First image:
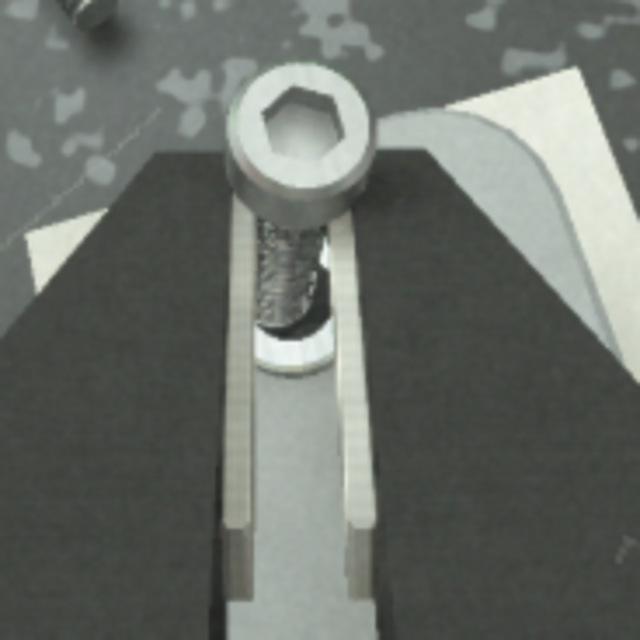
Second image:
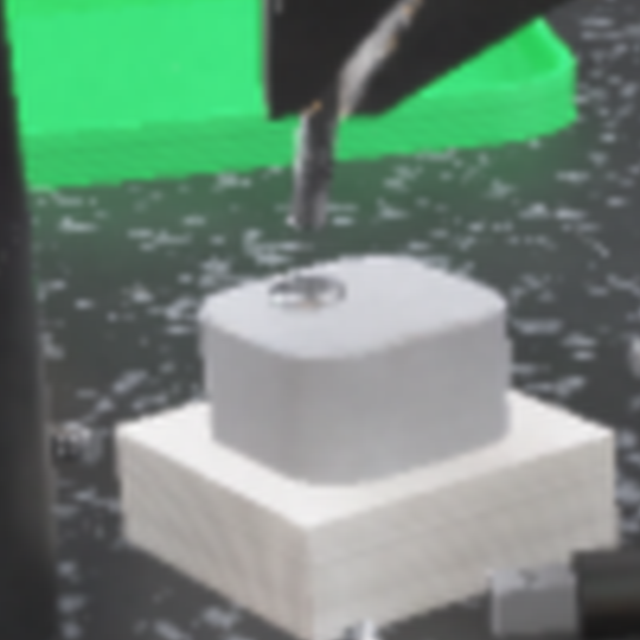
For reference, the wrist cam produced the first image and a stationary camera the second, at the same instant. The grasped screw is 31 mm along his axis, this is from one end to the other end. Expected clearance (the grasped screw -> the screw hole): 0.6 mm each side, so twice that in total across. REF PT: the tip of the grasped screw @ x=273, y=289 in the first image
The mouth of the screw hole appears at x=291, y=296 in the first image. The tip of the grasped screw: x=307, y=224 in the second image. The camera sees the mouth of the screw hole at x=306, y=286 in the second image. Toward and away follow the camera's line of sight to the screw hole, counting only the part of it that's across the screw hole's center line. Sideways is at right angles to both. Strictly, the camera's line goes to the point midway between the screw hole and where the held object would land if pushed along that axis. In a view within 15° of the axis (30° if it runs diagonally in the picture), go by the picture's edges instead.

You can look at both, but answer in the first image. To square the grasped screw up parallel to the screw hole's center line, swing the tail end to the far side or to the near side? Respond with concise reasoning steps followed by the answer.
Lower end at x=273, y=289
30 mm back along its center line: x=301, y=132
If it were straight, that would be at x=207, y=130
The difference has a component of 34.9 px to the near side
At about 15.03 px/mm, that's 34.9 / 15.03 = 2.3 mm
Its tail end leans asin(2.3 / 30) = 4° that way, so its lower end points to the far side
Final answer: far side
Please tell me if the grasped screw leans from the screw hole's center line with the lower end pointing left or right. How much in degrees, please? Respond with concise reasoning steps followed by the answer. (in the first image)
Lower end at x=273, y=289
30 mm back along its center line: x=301, y=132
If it were straight, that would be at x=207, y=130
The difference has a component of 87.0 px right
At about 16.16 px/mm, that's 87.0 / 16.16 = 5.4 mm
Its tail end leans asin(5.4 / 30) = 10° that way, so its lower end points left
Final answer: left, 10°
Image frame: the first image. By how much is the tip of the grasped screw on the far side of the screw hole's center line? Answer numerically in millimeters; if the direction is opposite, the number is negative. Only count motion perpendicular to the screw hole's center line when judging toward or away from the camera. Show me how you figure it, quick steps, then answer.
The first image: lower end at x=273, y=289, screw hole at x=291, y=296
The second image: lower end at x=307, y=224, screw hole at x=306, y=286
Let g be the gap along the axis, d the offset away from the first image's camera, and s the offset to the right in the first image
s ≈ -1.1 mm
In the first image it looks 1.0 mm out along the axis: 0.34 g + 0.94 d + 0.01 s = 1.0
In the second image it looks 9.3 mm out along the axis: 0.95 g + 0.24 d + 0.19 s = 9.3
Solving: g = 10.7 mm, d = -2.8 mm
Final answer: -2.8
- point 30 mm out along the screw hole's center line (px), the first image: x=233, y=151
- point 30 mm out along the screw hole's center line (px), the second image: x=291, y=94
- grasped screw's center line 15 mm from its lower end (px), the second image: x=319, y=126
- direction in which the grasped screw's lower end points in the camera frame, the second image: [-0.12, 0.95, 0.28]
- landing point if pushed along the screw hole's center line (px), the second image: x=312, y=291
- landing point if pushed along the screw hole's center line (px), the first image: x=291, y=333
